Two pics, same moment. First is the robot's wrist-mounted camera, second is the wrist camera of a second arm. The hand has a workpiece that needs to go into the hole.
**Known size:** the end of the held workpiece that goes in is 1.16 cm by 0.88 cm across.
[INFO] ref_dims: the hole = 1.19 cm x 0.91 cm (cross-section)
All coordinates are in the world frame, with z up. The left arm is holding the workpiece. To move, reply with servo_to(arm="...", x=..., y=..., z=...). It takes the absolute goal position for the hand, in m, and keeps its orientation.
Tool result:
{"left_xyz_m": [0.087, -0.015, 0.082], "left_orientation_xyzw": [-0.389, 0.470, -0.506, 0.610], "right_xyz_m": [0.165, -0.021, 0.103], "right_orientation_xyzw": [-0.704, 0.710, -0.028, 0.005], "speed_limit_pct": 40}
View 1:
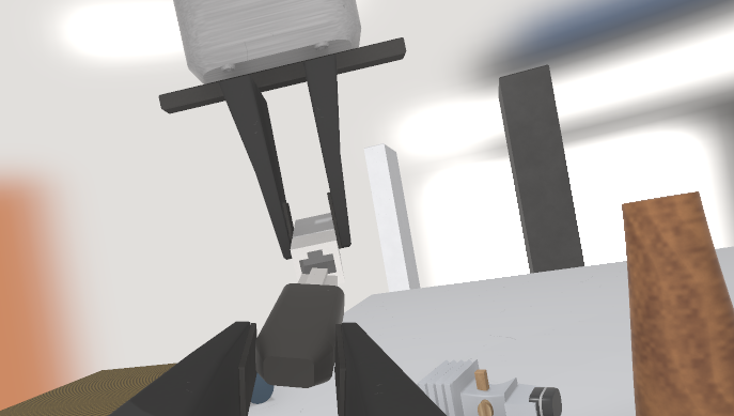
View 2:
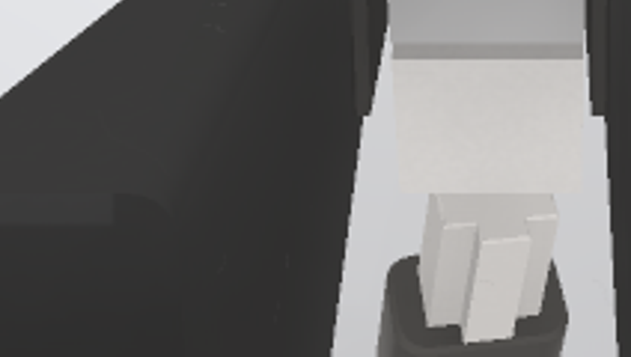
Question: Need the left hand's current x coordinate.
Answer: 0.087 m

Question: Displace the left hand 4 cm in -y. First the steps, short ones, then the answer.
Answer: Now at [0.087, -0.015, 0.082]
Move by [0.000, -0.040, 0.000]
x: 0.087 + 0.000 = 0.087
y: -0.015 - 0.040 = -0.055
z: 0.082 + 0.000 = 0.082
Final answer: servo_to(arm="left", x=0.087, y=-0.055, z=0.082)
